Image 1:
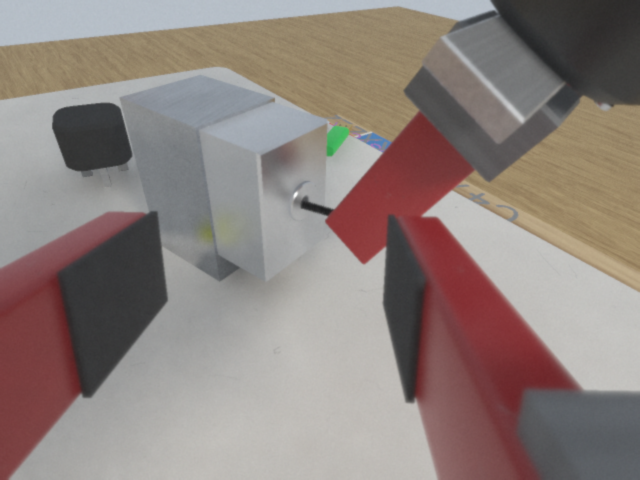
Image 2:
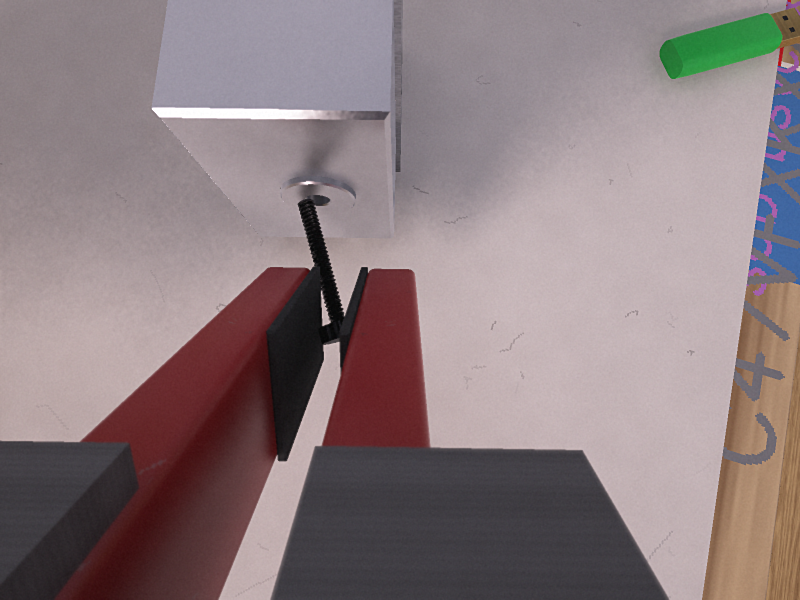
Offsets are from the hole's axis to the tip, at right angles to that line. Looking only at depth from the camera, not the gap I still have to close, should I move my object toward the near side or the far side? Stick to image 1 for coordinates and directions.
Toward the far side.
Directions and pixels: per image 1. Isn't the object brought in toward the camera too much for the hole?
Yes
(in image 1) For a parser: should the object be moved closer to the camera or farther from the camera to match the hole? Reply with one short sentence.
It should be moved farther from the camera.
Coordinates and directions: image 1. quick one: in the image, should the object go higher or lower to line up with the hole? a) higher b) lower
a
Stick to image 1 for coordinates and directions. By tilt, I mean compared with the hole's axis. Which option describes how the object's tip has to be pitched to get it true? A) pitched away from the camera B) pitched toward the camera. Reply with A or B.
A
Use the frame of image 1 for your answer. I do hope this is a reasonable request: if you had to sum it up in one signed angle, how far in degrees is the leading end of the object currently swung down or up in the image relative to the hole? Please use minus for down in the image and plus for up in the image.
-7°
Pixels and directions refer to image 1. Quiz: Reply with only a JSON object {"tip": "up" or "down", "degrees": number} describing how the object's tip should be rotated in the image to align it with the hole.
{"tip": "up", "degrees": 7}
